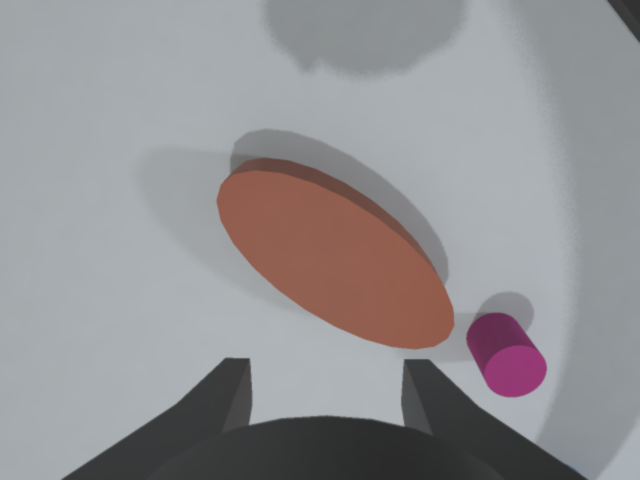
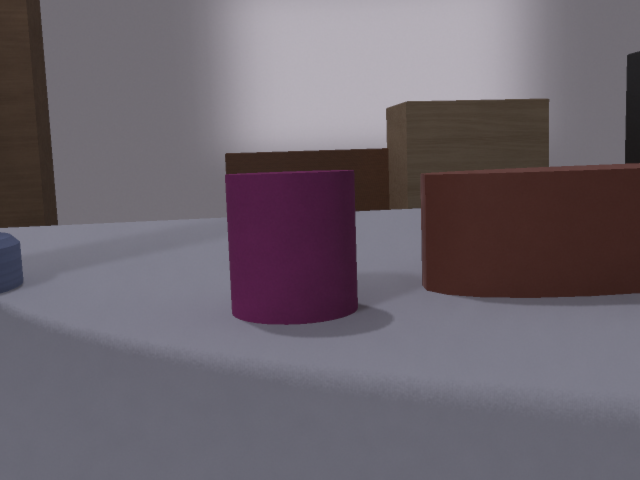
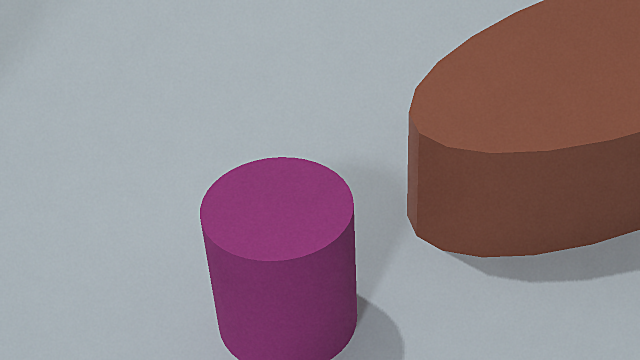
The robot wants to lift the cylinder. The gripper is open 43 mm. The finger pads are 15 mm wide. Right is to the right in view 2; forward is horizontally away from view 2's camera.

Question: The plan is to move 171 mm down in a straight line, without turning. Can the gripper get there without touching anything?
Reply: No
